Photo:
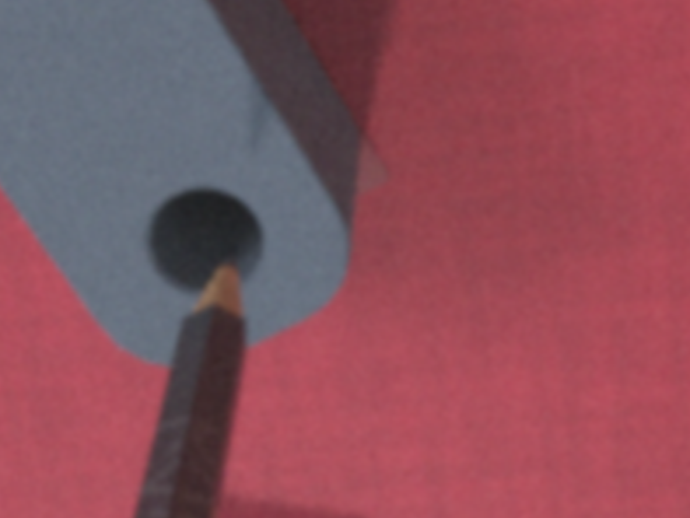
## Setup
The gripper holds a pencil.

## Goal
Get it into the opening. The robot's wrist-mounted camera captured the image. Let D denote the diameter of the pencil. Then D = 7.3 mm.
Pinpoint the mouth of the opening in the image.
[206, 242]
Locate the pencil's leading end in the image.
[231, 257]
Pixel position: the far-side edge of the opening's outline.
[195, 291]
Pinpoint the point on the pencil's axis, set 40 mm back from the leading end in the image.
[188, 458]
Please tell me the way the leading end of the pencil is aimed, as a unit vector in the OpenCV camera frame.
[0.02, -0.50, 0.86]
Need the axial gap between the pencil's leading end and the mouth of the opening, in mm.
8.1 mm
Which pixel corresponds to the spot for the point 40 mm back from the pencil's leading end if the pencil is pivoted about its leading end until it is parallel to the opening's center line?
[188, 457]
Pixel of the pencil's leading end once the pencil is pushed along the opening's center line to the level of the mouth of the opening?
[238, 225]
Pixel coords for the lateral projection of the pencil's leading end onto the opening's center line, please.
[198, 275]
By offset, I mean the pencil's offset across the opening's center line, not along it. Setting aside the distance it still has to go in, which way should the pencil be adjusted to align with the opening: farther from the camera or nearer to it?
Farther
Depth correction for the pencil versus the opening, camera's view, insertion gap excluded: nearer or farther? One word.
farther
